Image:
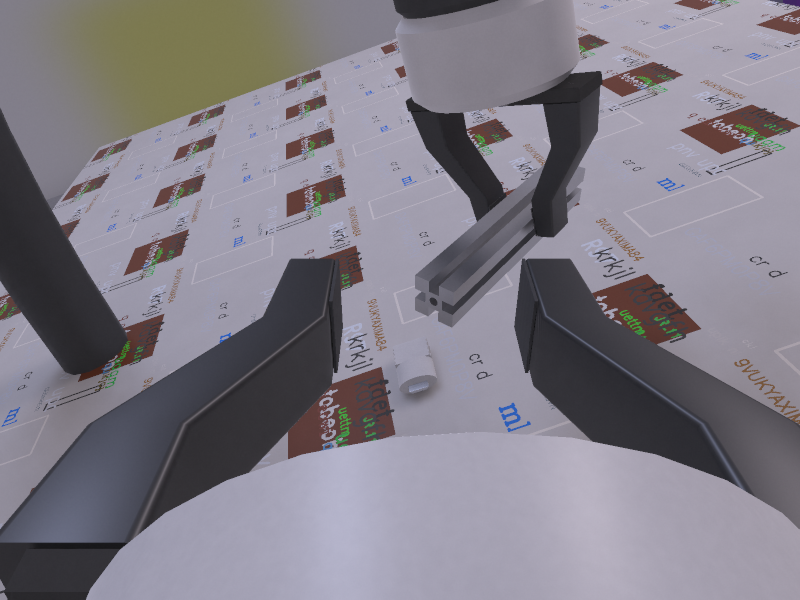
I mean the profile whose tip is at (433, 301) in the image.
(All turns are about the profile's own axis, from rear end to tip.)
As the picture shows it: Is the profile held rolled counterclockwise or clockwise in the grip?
clockwise

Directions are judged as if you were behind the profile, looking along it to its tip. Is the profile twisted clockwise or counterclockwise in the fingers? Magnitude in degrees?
counterclockwise, 17.5°

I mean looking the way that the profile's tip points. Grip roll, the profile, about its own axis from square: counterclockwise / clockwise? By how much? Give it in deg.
counterclockwise, 17.5°

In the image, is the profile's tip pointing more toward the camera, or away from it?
toward
